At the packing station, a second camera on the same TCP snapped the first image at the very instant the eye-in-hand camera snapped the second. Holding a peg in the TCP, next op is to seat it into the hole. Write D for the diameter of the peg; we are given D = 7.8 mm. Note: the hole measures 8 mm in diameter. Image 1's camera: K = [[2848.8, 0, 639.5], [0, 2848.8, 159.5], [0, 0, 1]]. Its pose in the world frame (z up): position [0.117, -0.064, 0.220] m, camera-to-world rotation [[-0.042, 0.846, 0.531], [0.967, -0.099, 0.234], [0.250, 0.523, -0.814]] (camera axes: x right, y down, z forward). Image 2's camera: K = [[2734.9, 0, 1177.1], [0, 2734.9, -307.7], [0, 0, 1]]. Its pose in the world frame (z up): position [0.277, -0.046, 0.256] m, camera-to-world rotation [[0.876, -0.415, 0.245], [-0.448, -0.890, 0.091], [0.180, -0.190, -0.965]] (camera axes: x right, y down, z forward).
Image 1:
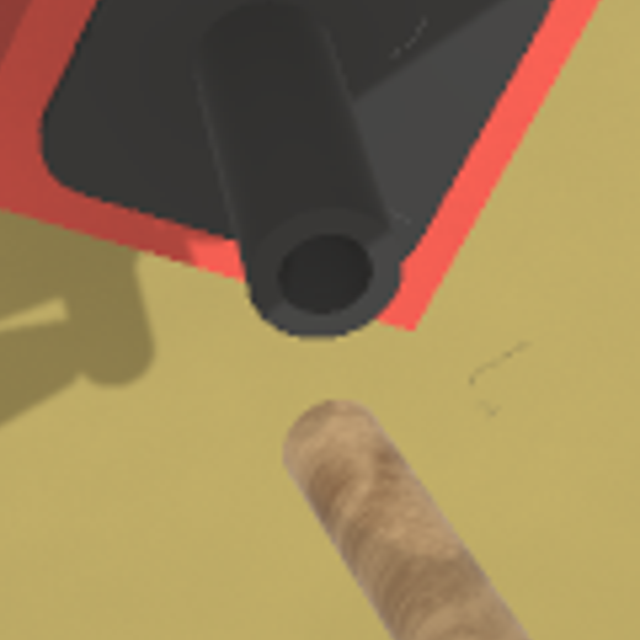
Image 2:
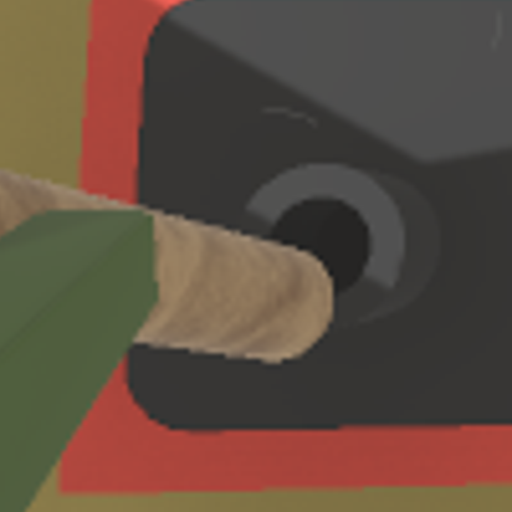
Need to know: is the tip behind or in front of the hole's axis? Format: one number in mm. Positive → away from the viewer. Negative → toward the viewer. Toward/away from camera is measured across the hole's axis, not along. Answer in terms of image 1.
-2.0
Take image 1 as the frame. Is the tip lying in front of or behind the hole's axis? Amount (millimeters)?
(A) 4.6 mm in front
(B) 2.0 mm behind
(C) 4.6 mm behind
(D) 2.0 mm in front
D
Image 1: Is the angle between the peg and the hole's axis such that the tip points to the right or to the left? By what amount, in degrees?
Left, 10.4°
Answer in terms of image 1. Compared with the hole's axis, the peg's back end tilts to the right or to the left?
Right
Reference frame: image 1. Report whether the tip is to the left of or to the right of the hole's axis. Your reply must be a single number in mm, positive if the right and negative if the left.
-3.3
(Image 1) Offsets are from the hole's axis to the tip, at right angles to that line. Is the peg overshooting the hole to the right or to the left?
left
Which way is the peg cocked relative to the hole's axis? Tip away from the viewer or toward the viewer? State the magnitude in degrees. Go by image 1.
Away, 5.0°
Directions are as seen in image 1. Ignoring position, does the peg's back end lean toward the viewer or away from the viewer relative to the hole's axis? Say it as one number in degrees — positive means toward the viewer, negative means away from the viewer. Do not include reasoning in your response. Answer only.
5.0
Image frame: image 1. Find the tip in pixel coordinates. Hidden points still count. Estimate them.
(329, 440)
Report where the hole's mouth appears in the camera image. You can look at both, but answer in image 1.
(325, 274)
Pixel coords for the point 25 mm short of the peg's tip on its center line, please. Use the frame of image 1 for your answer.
(443, 613)
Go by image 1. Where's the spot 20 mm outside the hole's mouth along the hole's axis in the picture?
(367, 417)
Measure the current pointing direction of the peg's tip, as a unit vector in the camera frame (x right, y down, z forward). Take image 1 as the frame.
[-0.41, -0.40, 0.82]
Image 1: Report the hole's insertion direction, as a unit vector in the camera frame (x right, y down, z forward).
[-0.25, -0.52, 0.81]
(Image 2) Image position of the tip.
(281, 304)
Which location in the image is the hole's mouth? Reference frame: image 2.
(319, 247)
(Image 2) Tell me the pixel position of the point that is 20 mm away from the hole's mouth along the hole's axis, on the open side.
(285, 249)
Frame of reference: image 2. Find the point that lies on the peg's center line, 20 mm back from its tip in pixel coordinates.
(182, 284)
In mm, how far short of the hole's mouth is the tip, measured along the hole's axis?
23.9 mm
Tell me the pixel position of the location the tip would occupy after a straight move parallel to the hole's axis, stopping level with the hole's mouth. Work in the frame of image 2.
(322, 296)
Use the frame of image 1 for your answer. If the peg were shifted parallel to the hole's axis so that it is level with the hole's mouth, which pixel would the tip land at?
(282, 266)
